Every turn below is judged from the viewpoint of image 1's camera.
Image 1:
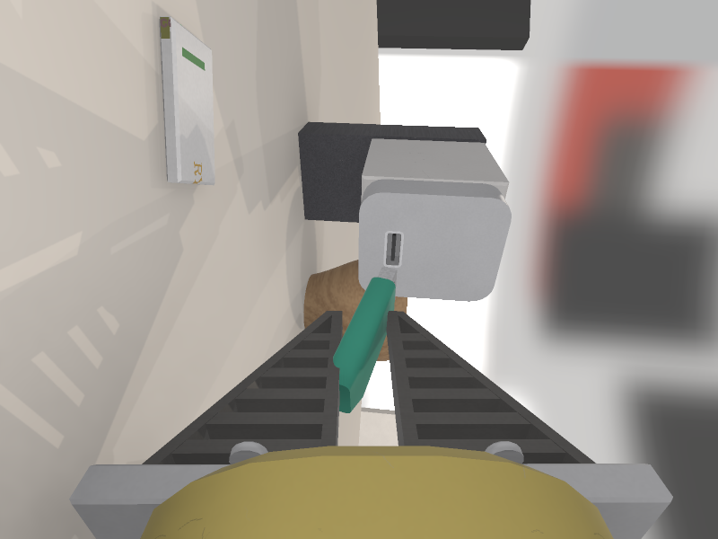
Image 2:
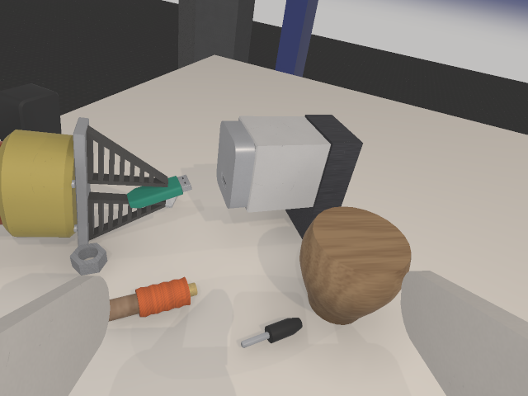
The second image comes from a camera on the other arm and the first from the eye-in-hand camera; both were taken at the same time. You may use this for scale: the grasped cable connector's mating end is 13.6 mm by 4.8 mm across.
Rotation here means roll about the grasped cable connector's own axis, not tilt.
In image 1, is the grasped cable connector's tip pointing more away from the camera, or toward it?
Away

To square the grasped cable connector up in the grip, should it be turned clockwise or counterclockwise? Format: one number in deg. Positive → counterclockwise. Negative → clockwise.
-2
